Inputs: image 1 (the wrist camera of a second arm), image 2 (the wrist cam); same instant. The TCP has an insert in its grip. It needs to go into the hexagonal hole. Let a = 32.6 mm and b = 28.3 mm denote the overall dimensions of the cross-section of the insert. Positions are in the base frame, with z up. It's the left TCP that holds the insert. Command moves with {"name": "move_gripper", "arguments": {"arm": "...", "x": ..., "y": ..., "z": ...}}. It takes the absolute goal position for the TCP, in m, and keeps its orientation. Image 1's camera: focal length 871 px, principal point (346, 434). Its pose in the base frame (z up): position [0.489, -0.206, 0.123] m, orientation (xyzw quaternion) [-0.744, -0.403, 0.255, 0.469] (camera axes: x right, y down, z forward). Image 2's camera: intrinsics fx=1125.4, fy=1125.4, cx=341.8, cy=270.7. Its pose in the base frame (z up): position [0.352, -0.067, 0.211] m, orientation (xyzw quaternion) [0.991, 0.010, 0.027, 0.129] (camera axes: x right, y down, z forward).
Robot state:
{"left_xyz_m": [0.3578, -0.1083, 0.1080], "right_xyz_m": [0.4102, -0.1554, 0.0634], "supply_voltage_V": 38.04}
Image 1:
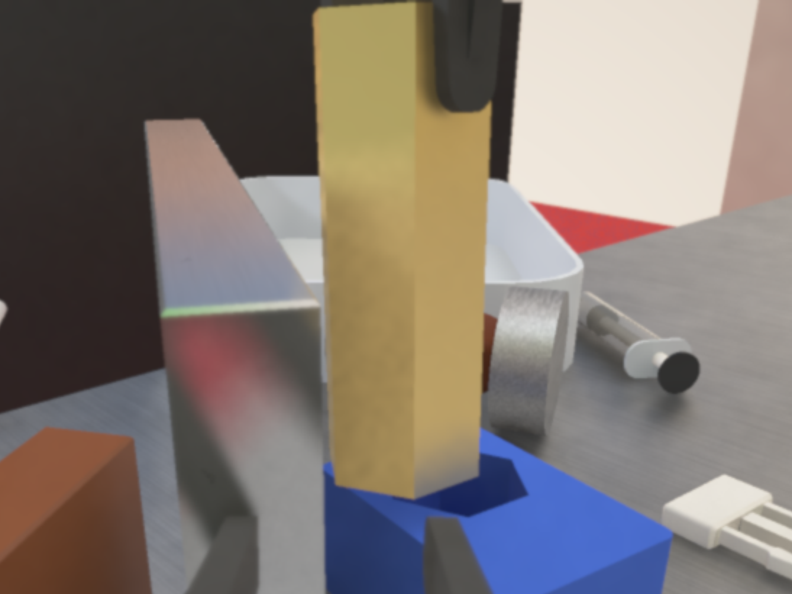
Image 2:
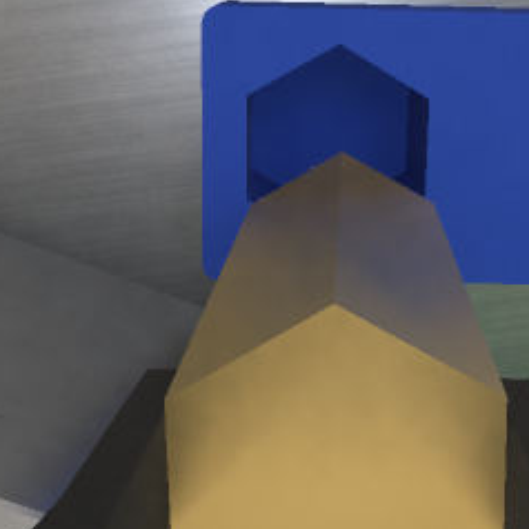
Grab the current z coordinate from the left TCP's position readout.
0.1080
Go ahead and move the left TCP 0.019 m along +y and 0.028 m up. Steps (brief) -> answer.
Now at [0.3578, -0.1083, 0.1080]
Move by [0.0000, 0.0190, 0.0280]
x: 0.3578 + 0.0000 = 0.3578
y: -0.1083 + 0.0190 = -0.0893
z: 0.1080 + 0.0280 = 0.1360
=> {"name": "move_gripper", "arguments": {"arm": "left", "x": 0.3578, "y": -0.0893, "z": 0.1360}}
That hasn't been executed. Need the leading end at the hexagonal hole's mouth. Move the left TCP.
{"name": "move_gripper", "arguments": {"arm": "left", "x": 0.3569, "y": -0.0930, "z": 0.0996}}
